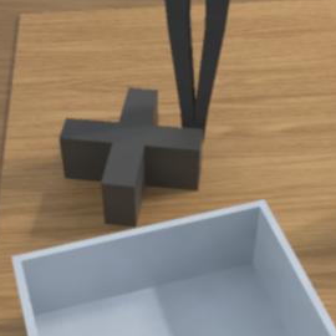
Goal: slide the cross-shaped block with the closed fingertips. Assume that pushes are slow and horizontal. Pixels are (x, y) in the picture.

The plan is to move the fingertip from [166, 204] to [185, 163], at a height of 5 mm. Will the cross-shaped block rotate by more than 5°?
Yes
